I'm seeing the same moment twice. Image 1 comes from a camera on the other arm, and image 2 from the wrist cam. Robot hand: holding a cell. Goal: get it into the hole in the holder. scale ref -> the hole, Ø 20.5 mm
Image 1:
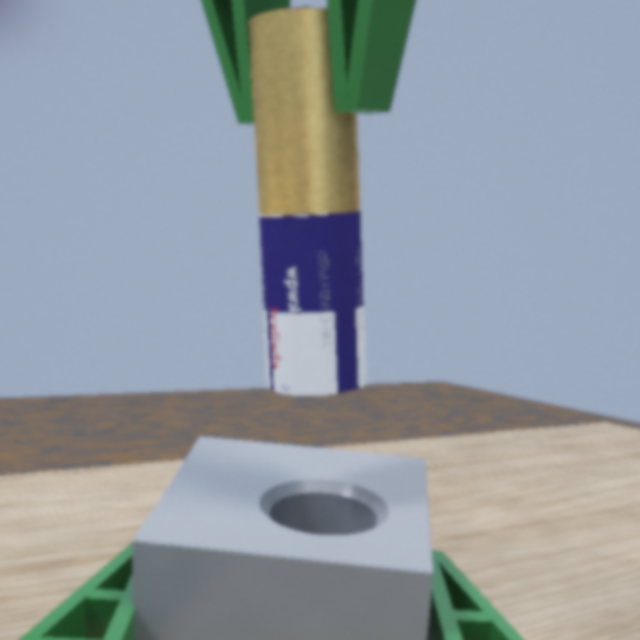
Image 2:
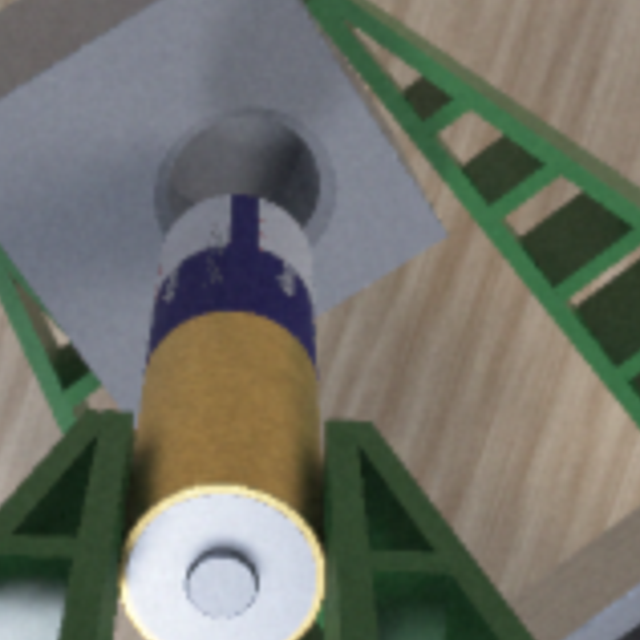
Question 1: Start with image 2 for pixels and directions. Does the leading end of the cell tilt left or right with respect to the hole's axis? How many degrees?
right, 7°

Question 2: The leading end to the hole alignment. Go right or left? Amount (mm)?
right, 3.6 mm

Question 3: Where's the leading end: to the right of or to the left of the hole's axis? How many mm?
left, 3.6 mm

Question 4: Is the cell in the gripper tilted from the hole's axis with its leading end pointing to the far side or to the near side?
far side

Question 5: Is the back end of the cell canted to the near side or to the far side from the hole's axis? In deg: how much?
near side, 2°

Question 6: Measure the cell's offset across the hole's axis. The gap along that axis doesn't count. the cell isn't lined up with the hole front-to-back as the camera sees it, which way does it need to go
back, away from the camera

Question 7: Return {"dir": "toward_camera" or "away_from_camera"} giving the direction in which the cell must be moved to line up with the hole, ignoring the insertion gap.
{"dir": "away_from_camera"}
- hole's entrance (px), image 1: [324, 505]
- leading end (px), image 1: [316, 385]
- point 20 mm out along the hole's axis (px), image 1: [330, 404]
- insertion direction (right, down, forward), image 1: [-0.05, 0.97, 0.25]
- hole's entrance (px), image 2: [246, 194]
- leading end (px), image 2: [236, 263]
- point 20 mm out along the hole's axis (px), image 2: [265, 257]
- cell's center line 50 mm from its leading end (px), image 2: [226, 486]
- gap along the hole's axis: 22.6 mm
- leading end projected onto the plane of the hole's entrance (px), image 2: [217, 191]
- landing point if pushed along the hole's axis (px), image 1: [309, 498]

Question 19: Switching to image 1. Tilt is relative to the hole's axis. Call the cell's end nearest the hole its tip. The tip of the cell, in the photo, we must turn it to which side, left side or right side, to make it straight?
left

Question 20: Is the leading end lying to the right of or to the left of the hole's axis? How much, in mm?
left, 2.8 mm
